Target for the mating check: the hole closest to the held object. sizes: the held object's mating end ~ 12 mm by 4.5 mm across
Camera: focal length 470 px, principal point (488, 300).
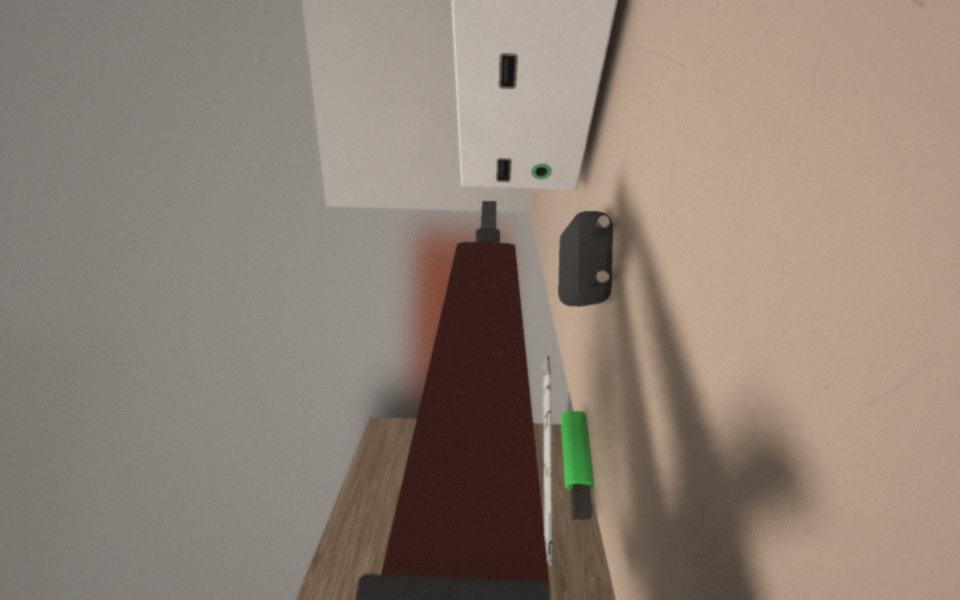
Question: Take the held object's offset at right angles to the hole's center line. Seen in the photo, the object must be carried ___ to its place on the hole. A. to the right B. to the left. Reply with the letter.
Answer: A
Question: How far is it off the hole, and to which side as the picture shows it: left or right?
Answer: 4.8 mm to the left
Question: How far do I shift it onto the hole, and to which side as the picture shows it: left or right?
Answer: 4.8 mm to the right
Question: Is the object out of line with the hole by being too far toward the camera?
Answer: No
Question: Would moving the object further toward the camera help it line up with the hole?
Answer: Yes
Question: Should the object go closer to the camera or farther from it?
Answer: Closer
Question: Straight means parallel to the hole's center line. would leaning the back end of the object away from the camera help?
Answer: no
